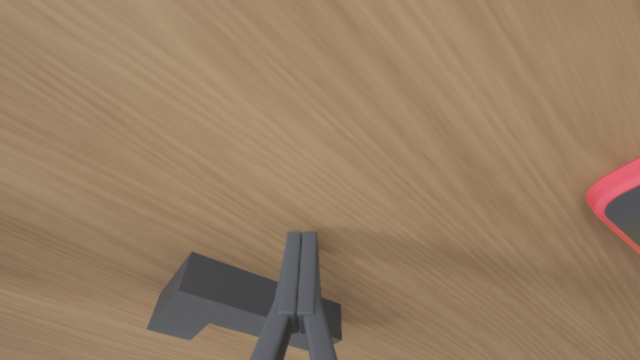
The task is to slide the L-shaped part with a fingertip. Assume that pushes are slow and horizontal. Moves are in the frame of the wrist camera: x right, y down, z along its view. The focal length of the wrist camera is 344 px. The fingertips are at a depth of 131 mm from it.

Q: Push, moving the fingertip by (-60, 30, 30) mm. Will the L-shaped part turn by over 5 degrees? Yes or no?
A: Yes

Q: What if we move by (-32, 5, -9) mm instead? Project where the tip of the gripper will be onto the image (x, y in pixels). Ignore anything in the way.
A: (212, 261)
